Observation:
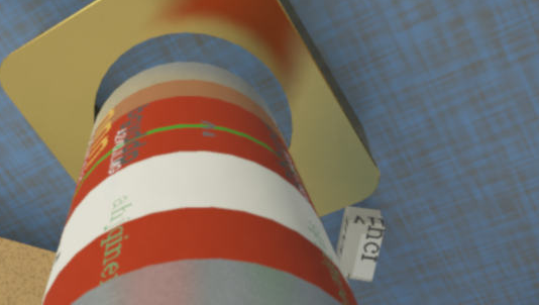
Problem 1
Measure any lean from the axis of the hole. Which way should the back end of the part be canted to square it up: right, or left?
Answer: It should be canted left.
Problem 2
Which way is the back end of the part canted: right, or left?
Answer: It's canted right.
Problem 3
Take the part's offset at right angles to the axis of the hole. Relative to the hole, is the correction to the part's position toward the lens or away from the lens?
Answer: Toward the lens
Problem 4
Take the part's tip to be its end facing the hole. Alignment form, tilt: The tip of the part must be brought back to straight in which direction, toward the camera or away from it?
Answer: The tip must be brought back 8° toward the camera.
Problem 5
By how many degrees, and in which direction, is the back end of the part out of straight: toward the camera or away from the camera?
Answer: 8°, toward the camera
